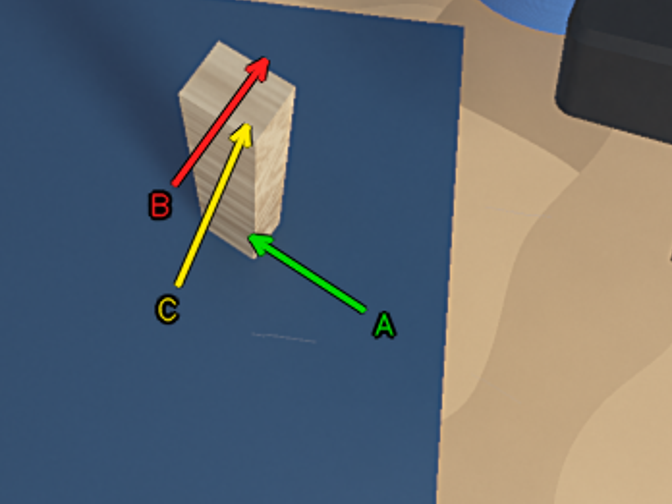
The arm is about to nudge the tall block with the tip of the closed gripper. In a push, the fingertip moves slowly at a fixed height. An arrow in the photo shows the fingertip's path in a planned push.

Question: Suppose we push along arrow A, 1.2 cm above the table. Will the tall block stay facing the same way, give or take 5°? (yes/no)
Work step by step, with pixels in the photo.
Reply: The push goes from (362, 309) to (252, 237).
In the photo, it goes mostly left.
The center of mass is at (239, 172). Projected to the push's height, it's at (241, 216).
The push's line passes below the center of mass.
Pushing left, below the center of mass, turns it clockwise.
Answer: no
